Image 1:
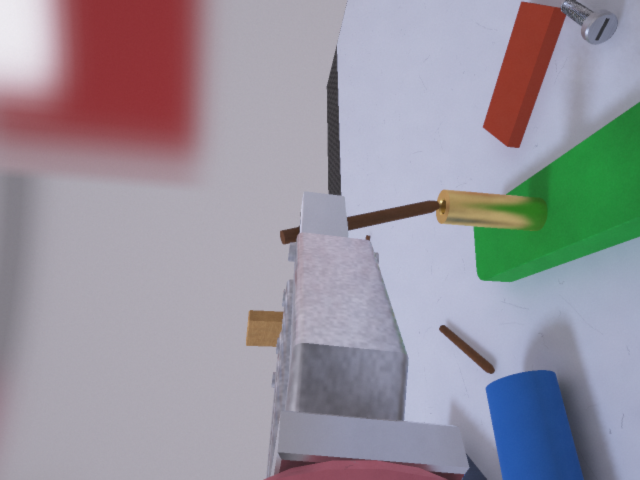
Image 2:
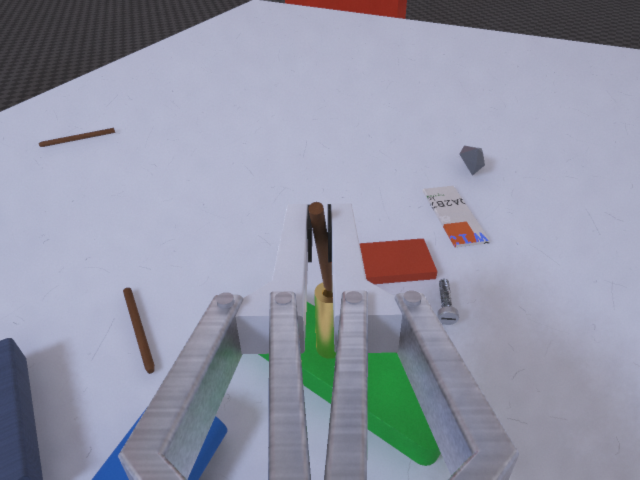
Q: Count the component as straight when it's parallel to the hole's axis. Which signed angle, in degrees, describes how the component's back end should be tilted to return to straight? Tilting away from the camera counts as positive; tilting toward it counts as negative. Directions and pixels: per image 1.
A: +15.6°
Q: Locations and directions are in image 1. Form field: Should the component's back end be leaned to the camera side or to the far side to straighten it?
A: The back end should be leaned 15.6° to the far side.
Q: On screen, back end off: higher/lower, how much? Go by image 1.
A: Lower, 13.7°
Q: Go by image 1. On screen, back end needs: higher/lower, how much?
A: Higher, 13.7°
